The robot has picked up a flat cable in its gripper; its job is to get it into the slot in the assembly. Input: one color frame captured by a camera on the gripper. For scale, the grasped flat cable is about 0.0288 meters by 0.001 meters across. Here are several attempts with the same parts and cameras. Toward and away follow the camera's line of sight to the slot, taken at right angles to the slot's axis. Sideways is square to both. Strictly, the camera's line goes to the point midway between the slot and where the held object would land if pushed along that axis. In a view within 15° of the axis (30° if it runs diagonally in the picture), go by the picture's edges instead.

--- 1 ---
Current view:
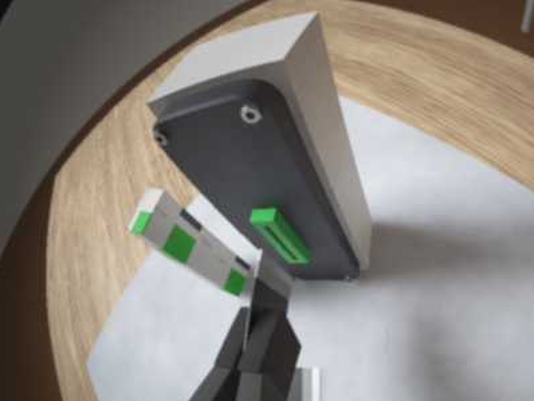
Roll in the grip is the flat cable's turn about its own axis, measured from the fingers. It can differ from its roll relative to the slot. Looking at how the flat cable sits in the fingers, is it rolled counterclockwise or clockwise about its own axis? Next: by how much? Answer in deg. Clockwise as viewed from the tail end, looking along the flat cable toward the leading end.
0.0°

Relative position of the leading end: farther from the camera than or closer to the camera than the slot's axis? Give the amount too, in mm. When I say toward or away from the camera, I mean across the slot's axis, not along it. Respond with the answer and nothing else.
0.0 mm
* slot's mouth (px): (281, 245)

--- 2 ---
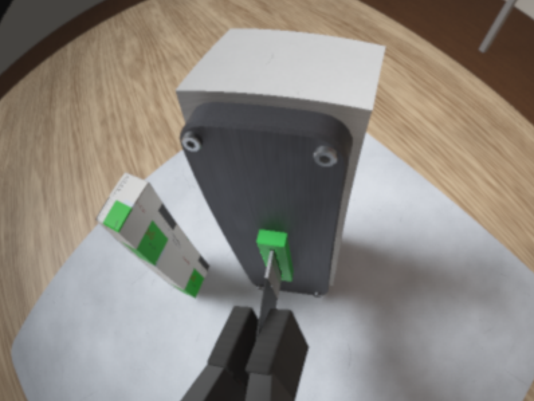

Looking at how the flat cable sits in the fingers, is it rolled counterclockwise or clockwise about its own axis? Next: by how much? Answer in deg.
clockwise, 19.1°

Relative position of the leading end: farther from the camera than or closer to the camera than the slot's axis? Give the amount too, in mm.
farther, 0.1 mm
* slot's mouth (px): (276, 265)

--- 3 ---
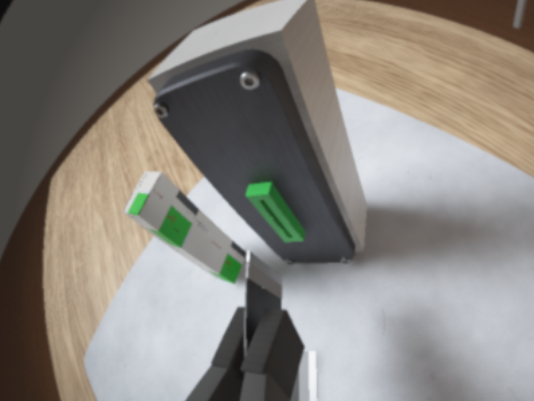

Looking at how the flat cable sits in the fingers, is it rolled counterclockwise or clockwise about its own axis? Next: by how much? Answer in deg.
clockwise, 0.1°

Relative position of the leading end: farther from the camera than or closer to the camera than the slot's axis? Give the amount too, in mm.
farther, 4.7 mm
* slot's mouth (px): (277, 221)

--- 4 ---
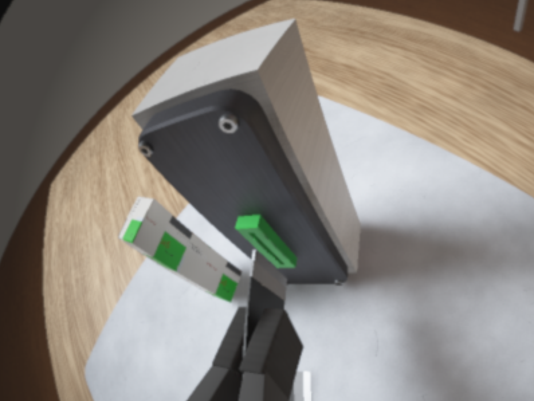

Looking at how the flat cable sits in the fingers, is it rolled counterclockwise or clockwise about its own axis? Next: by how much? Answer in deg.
0.0°

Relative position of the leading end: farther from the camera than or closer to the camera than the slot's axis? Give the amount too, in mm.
closer, 1.7 mm
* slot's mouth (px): (268, 250)

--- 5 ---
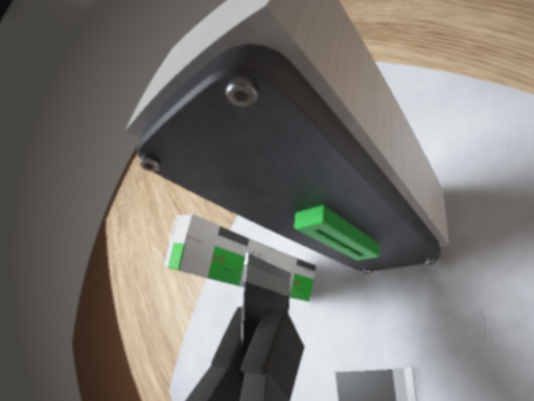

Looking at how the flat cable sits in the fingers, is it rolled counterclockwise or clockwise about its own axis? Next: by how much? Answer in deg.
counterclockwise, 8.2°

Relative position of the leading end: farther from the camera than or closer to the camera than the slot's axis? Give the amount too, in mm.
farther, 21.8 mm
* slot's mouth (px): (342, 244)

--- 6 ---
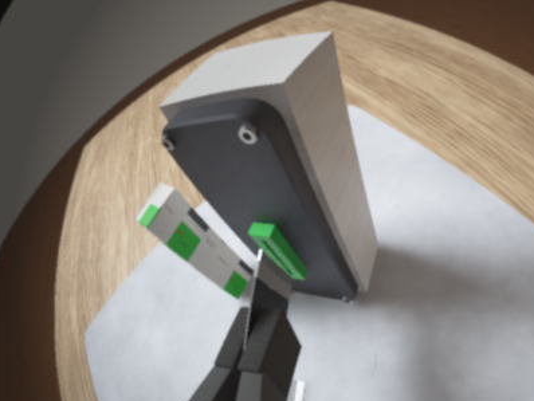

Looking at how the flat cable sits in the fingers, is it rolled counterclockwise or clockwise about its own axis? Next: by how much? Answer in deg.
0.0°

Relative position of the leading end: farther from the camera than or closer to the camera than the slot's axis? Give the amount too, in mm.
closer, 3.9 mm
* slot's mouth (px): (278, 259)

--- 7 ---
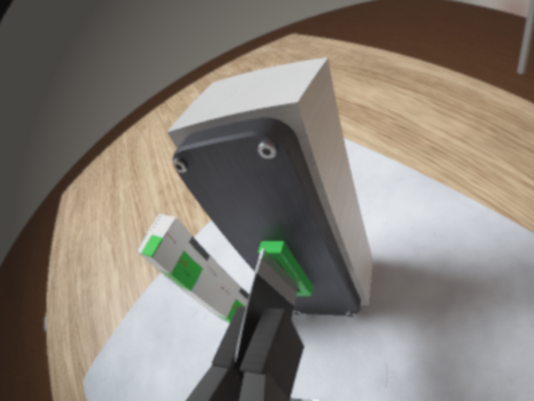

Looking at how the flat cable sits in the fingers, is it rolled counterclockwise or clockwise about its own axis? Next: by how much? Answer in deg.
counterclockwise, 6.9°

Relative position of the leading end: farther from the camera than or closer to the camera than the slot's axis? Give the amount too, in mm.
closer, 6.7 mm
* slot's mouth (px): (287, 276)

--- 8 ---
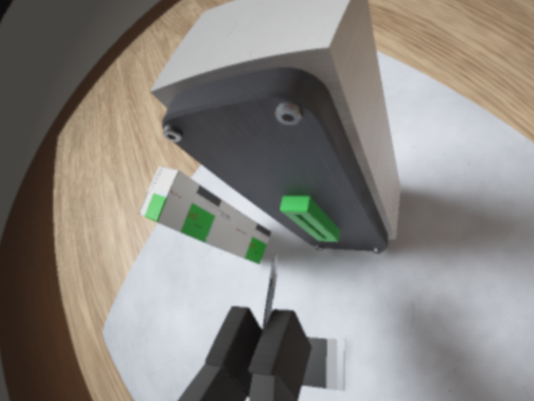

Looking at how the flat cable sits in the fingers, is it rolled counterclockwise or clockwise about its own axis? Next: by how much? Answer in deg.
clockwise, 25.6°

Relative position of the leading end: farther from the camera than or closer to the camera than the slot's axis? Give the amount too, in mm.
farther, 9.2 mm
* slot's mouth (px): (313, 228)
